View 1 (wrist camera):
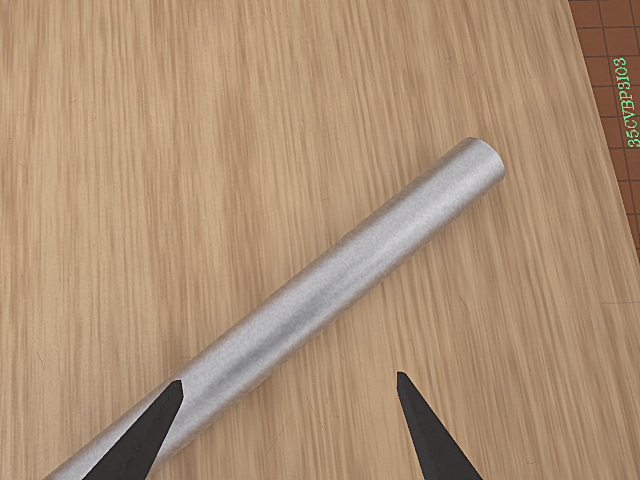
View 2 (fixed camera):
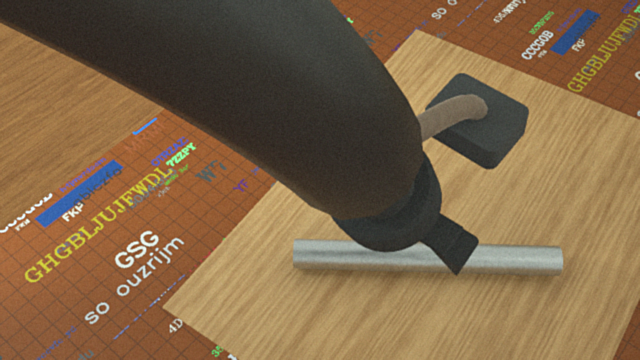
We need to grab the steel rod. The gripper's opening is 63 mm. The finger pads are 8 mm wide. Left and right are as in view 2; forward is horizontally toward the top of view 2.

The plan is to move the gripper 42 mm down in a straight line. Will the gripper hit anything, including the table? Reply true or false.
true
